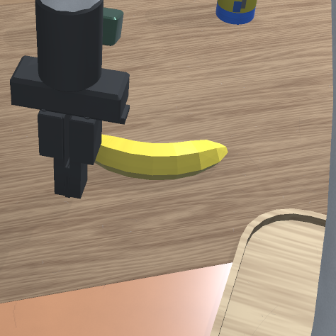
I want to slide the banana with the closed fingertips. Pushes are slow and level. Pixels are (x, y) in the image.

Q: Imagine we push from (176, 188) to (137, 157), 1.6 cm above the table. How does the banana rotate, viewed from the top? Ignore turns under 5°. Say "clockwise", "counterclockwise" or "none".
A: clockwise
